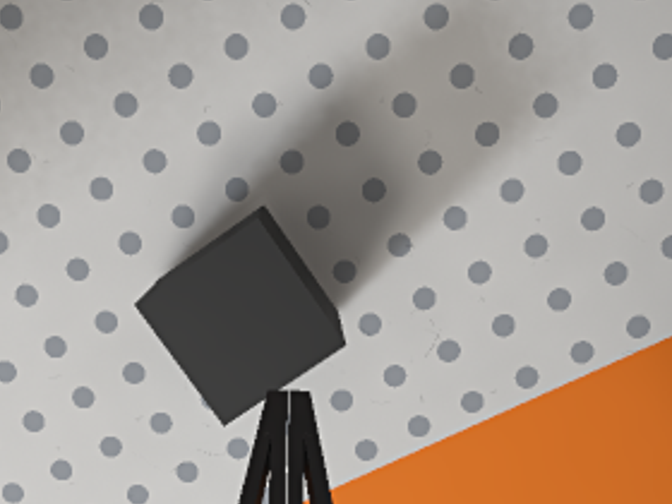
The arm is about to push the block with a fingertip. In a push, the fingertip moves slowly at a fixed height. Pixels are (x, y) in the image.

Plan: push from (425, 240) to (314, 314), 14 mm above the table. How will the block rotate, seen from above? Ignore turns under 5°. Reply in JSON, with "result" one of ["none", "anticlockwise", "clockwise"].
{"result": "clockwise"}
